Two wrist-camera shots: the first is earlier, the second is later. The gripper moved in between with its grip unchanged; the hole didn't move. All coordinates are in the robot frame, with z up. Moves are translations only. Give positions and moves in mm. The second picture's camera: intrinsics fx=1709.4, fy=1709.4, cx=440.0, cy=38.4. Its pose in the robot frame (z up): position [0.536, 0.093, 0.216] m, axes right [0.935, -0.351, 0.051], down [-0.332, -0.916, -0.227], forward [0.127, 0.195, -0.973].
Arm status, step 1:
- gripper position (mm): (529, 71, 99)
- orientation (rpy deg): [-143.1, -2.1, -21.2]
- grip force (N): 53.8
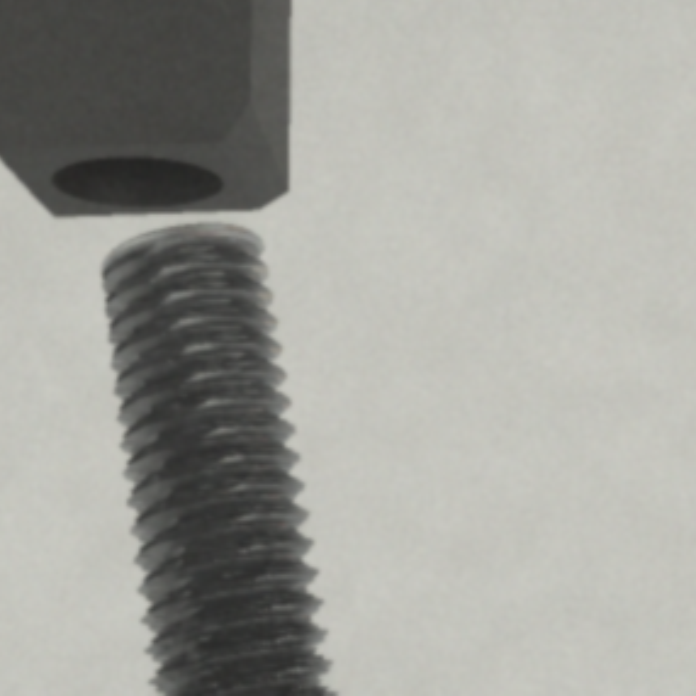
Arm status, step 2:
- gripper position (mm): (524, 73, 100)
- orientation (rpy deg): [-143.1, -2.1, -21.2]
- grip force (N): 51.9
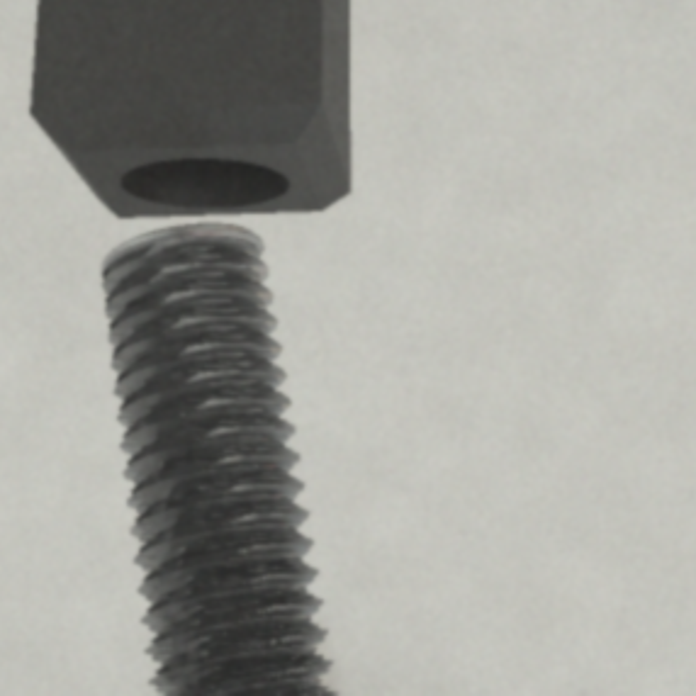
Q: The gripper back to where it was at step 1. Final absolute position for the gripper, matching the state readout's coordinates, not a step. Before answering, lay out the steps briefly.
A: Now at (524, 73, 100)
Move by (5, -2, -1)
x: 524 + 5 = 529
y: 73 - 2 = 71
z: 100 - 1 = 99
Answer: (529, 71, 99)
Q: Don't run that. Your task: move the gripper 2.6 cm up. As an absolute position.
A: (524, 73, 126)
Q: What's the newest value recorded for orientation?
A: [-143.1, -2.1, -21.2]
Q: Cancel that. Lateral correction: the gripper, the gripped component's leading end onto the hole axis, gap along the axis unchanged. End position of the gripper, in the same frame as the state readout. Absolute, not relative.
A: (524, 71, 88)
